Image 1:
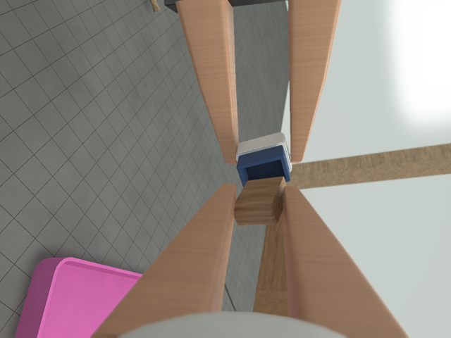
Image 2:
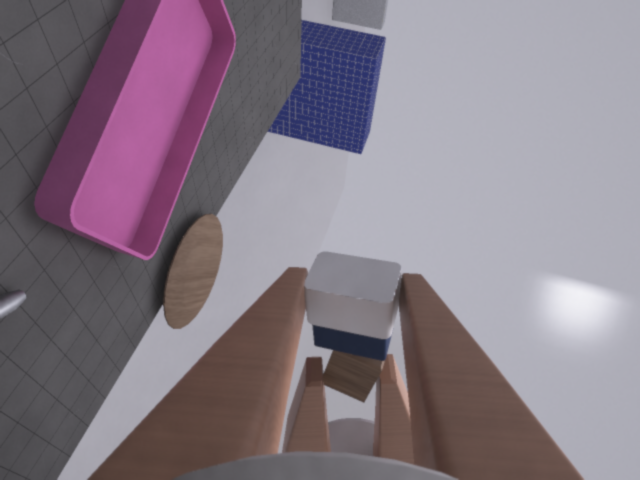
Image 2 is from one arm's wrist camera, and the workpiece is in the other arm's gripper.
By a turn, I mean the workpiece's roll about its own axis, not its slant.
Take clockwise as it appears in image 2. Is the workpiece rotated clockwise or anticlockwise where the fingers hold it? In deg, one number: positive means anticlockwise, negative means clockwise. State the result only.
-20.2

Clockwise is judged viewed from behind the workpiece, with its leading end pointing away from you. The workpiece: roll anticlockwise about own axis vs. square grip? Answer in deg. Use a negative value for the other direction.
20.2

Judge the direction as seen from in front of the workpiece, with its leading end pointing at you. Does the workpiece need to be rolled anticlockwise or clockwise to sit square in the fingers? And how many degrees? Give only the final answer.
anticlockwise, 20.2°

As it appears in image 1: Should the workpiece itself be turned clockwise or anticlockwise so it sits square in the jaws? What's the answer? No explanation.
clockwise
